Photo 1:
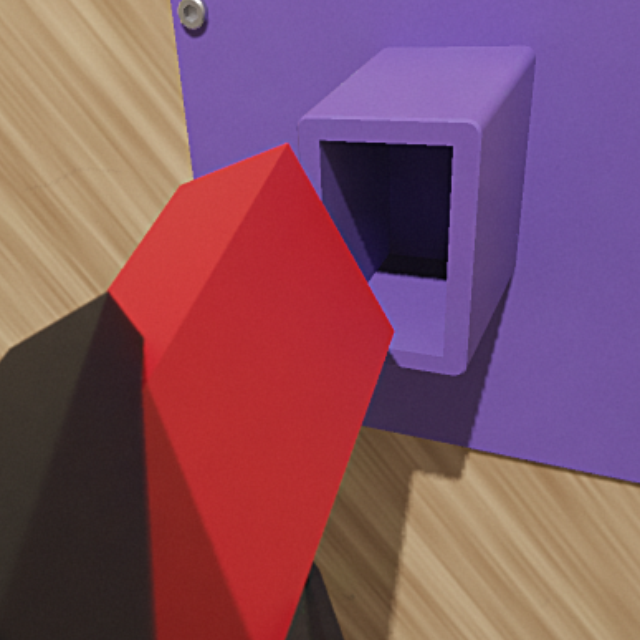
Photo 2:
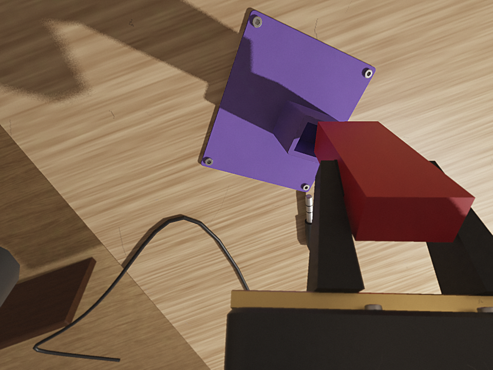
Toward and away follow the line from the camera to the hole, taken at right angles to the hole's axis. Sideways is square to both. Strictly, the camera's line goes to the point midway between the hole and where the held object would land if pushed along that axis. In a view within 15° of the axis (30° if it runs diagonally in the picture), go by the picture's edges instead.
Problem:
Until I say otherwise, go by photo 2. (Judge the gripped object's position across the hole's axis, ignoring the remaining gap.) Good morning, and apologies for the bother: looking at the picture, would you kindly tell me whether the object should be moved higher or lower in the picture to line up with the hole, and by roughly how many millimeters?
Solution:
Lower, by 11 mm

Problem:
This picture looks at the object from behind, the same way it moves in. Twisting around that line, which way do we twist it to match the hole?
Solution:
Clockwise.

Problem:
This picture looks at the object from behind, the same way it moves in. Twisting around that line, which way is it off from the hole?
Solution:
Counterclockwise.

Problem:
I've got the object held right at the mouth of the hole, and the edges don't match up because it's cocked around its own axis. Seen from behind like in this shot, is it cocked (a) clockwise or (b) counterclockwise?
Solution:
b

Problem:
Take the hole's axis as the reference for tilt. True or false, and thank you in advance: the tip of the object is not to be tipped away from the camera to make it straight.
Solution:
True

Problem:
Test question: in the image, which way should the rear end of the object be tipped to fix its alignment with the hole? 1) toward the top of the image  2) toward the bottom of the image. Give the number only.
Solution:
1

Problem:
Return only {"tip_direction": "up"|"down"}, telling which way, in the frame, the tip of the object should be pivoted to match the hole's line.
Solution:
{"tip_direction": "down"}

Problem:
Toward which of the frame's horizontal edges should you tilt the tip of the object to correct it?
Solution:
Toward the bottom edge
